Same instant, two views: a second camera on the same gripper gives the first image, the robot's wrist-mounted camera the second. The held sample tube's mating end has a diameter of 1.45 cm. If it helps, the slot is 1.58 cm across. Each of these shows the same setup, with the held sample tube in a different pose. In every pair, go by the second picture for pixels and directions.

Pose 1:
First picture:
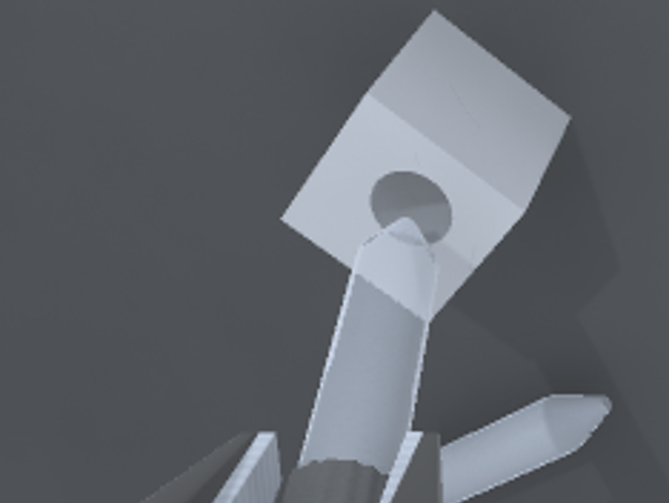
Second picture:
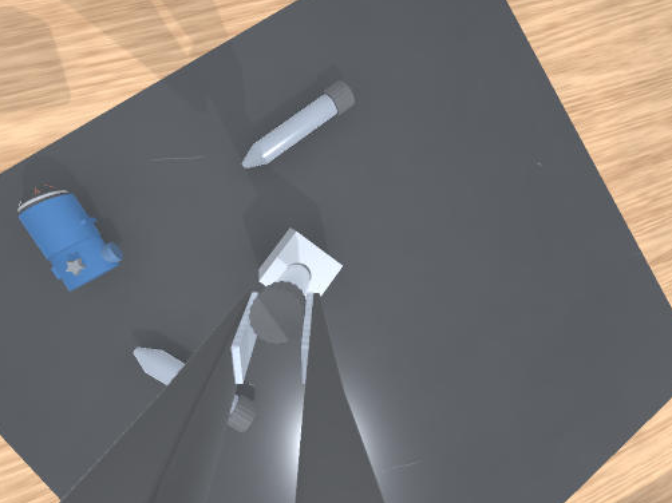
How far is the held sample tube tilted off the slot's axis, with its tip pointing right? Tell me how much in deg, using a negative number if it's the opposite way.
11

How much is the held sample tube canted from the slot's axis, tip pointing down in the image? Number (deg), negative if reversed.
2

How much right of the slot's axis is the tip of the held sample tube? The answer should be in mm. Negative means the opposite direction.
0.1

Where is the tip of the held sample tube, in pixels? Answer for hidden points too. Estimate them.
[298, 274]

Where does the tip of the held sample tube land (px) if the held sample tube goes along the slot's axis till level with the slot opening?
[297, 273]

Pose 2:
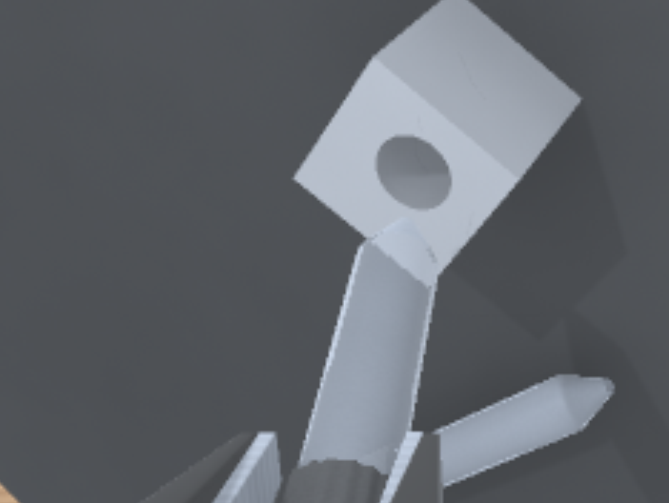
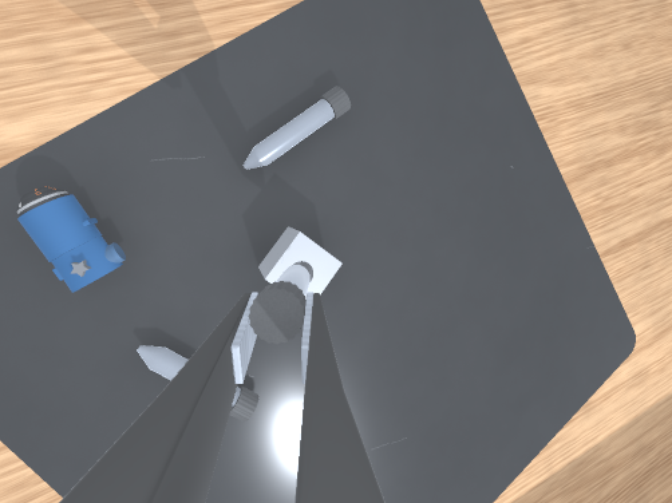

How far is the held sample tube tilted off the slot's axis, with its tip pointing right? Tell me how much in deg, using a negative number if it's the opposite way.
17

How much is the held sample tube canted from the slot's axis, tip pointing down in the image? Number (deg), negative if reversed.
3

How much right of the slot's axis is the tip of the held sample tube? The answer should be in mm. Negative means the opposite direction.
-4.6

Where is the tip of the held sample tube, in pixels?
[298, 274]

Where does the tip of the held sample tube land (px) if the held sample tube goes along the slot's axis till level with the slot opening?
[293, 269]
